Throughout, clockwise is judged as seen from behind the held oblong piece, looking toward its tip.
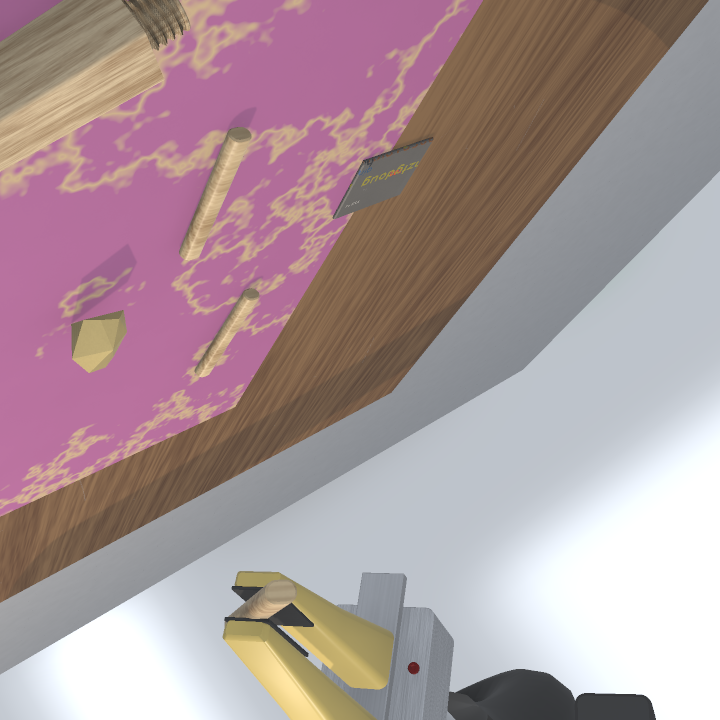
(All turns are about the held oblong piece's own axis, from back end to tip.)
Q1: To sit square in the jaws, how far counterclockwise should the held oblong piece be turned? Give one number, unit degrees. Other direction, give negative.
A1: 17
